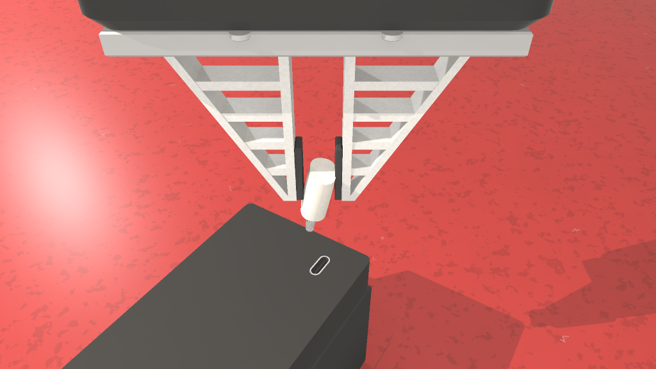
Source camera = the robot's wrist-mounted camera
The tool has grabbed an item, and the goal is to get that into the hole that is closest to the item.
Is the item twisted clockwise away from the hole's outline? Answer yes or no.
No

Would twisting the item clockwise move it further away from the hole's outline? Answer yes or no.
No

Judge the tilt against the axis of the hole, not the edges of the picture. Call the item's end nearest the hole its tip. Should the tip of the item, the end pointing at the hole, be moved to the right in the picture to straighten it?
Yes

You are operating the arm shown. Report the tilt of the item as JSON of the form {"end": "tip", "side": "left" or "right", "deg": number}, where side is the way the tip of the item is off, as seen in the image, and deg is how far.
{"end": "tip", "side": "left", "deg": 10}

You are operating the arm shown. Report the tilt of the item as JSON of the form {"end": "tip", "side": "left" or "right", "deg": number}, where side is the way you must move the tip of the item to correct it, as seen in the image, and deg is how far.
{"end": "tip", "side": "right", "deg": 10}

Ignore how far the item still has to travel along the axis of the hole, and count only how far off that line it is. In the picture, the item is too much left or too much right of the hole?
Too much left

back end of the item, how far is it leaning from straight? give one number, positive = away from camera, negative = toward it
-8°

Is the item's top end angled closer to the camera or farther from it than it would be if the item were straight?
It's angled closer to the camera.

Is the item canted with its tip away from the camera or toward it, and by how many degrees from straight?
Tip away from the camera, 8°
